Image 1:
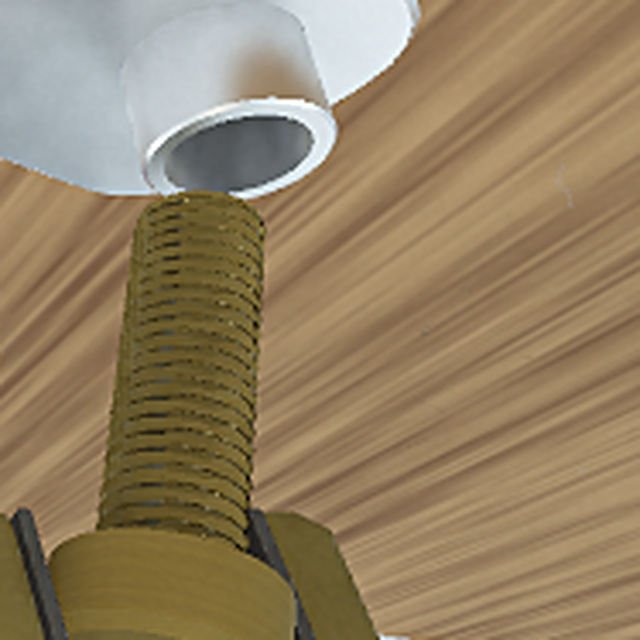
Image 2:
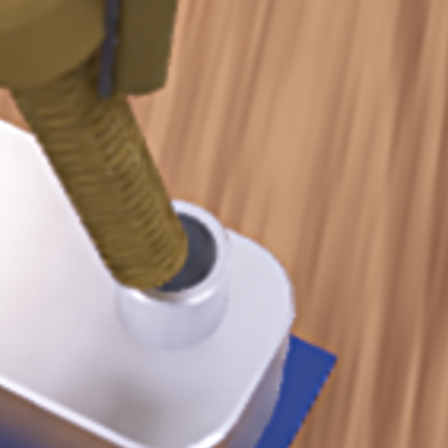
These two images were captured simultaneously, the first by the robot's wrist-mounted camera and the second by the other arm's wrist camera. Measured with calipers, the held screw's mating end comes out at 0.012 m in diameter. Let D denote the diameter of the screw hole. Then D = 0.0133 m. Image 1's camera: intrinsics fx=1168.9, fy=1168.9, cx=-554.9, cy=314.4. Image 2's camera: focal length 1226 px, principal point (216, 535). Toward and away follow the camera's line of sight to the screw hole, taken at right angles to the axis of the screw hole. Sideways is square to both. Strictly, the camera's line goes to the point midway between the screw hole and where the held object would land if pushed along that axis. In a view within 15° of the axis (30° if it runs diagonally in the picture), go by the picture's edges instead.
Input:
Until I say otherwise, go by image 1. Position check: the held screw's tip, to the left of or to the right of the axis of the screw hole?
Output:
left
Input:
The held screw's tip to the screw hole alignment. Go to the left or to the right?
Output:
right
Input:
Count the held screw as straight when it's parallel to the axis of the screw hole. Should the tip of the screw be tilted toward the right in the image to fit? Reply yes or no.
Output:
no
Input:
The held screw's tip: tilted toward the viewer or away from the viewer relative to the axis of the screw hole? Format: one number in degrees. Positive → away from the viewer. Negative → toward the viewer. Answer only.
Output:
+11
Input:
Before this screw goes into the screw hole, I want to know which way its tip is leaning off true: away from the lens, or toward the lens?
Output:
Away from the lens
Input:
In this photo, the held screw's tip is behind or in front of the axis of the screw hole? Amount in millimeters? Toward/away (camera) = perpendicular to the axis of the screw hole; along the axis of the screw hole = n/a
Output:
2.4 mm behind
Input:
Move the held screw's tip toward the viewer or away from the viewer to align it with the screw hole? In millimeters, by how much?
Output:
2.4 mm toward
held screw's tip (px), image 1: (198, 225)
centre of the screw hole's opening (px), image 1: (237, 156)
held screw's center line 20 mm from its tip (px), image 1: (185, 376)
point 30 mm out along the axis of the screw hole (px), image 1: (308, 411)
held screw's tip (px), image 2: (147, 255)
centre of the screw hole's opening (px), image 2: (171, 251)
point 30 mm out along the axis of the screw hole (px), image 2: (171, 115)
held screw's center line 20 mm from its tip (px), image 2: (101, 160)
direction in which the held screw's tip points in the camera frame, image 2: [0.23, 0.38, 0.90]
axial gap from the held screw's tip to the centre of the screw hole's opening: 5.9 mm
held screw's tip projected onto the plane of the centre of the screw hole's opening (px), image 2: (148, 277)
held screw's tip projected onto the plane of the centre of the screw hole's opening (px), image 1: (187, 181)
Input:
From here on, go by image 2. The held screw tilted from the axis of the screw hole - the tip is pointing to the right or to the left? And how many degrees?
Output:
15 degrees right
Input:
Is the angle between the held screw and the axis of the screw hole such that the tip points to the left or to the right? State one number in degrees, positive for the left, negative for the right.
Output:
-15
